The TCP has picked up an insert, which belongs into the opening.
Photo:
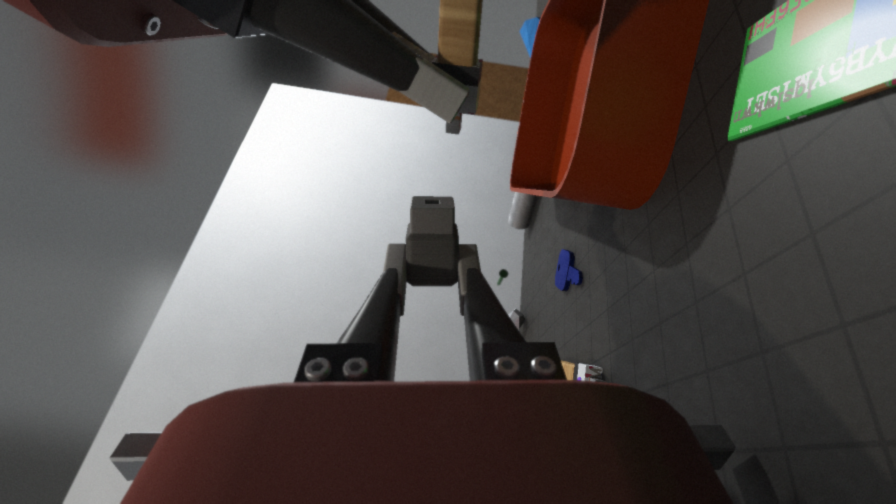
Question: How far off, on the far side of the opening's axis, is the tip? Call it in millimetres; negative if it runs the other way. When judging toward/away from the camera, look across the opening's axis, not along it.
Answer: 2.0
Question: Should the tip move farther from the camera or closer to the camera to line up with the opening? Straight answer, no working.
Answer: closer
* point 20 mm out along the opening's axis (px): (432, 138)
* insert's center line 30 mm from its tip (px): (460, 22)
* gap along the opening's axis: 22.1 mm
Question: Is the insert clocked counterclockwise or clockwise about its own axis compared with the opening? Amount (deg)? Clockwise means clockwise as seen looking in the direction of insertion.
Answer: Can't tell exactly from this view: probably between 27 degrees clockwise and 7 degrees counterclockwise. I'd look again from closer, or from another side.
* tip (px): (453, 130)
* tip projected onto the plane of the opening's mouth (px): (451, 200)
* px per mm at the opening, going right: 3.1
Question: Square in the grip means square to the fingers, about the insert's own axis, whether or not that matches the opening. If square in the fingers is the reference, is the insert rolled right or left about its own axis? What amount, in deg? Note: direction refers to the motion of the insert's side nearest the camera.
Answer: Unclear from this view: somewhere between 24 degrees left and 9 degrees right. A closer look or another angle would help.
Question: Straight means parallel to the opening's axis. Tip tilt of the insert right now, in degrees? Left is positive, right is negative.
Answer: +2°
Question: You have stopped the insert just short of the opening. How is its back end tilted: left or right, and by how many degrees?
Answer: Right, 2°
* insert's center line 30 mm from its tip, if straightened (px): (455, 19)
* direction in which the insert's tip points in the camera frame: [-0.05, 0.72, 0.69]
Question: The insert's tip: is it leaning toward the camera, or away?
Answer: away
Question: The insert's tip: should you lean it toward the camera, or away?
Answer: toward
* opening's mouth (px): (432, 201)
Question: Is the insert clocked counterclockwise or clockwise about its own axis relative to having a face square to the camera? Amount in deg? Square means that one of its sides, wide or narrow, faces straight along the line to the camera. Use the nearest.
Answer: Can't tell exactly from this view: probably between 33 degrees clockwise and 1 degree counterclockwise. I'd look again from closer, or from another side.
